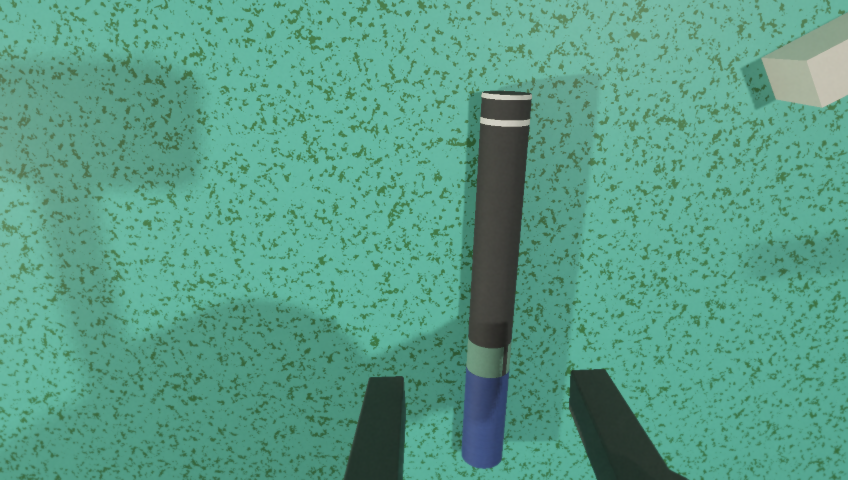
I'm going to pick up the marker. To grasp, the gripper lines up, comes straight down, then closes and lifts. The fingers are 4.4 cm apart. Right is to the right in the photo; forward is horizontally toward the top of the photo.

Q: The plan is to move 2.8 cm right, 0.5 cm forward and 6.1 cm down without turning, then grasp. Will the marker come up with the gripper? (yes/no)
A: no

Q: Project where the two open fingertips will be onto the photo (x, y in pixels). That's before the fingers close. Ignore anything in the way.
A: (487, 288) and (609, 283)
